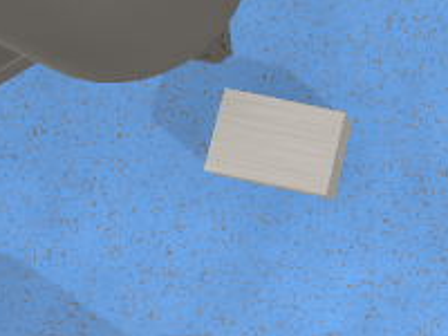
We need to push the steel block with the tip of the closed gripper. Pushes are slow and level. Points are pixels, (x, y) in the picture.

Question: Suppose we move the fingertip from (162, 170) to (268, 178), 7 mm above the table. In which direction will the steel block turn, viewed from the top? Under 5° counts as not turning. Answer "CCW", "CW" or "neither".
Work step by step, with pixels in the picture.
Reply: In the picture, it goes mostly right.
The center of mass is at (281, 145).
The push's line passes below the center of mass.
Pushing right, below the center of mass, turns it counterclockwise.
Answer: CCW
